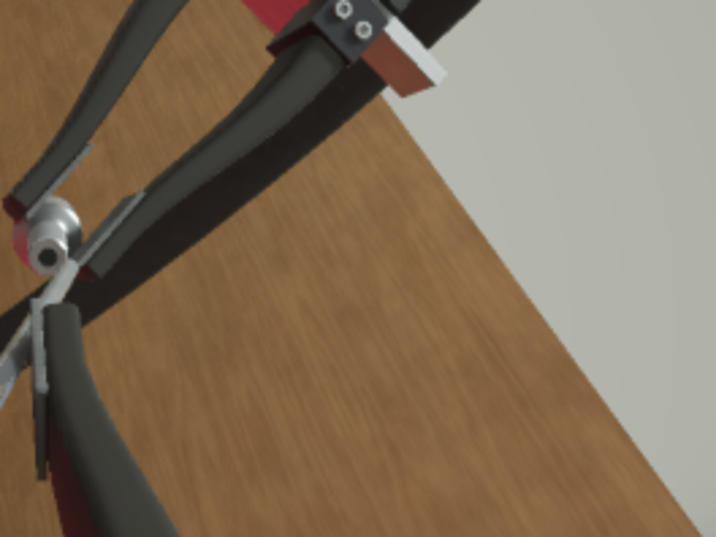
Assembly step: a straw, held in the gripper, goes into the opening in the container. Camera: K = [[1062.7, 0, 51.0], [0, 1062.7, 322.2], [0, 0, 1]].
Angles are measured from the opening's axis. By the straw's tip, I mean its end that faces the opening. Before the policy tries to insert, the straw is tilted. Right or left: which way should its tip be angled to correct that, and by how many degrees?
Left, 8 degrees
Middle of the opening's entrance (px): (48, 257)
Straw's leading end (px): (70, 267)
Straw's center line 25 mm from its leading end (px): (57, 288)
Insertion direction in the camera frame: [-0.01, -0.23, 0.97]
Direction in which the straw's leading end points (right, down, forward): [0.12, -0.22, 0.97]

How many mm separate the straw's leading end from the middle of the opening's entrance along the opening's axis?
Unclear from nearly end-on: roughly 1 to 29 mm. A look from the side would settle it.
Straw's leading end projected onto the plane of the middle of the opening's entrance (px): (68, 259)
